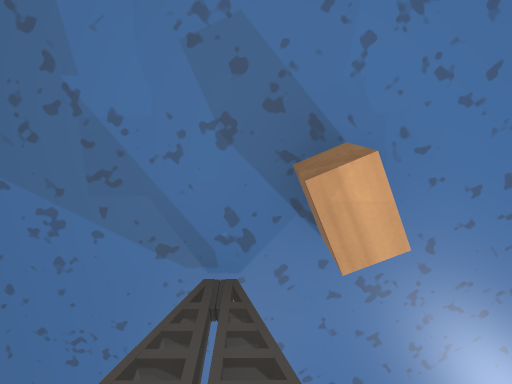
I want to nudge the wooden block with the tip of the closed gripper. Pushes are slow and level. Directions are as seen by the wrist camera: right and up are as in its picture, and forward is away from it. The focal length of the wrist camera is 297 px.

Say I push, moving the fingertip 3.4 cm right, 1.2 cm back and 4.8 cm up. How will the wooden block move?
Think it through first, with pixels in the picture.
The push goes from (220, 285) to (311, 159).
In the picture, it goes mostly up.
The center of mass is at (344, 202). Projected to the push's height, it's at (338, 196).
The push's line passes left of the center of mass.
Pushing up, left of the center of mass, turns it clockwise.
Answer: It slides, and turns clockwise by about 20° (seen from above).
